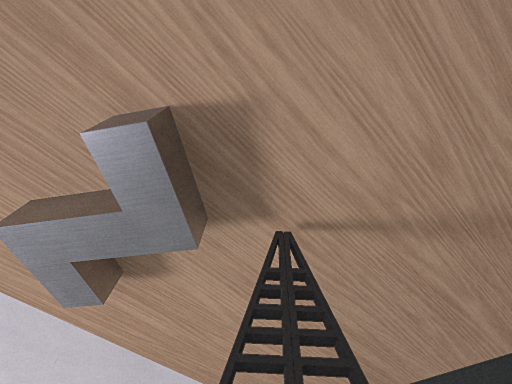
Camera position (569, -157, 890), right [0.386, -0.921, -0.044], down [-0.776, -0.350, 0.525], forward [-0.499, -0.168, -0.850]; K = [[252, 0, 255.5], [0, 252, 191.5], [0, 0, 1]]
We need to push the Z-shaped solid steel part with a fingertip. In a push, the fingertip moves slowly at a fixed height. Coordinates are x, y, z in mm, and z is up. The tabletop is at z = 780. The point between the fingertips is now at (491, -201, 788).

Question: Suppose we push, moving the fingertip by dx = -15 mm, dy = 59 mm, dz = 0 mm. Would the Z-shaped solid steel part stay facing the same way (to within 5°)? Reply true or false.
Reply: true
